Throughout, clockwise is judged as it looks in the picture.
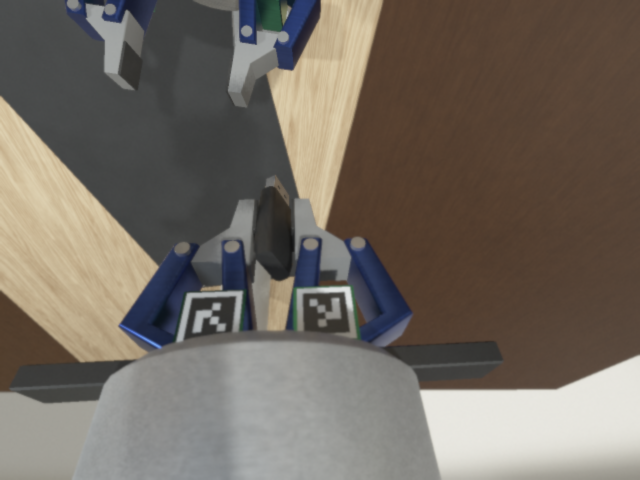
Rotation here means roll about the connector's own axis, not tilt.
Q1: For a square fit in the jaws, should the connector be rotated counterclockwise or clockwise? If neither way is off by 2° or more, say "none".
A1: clockwise
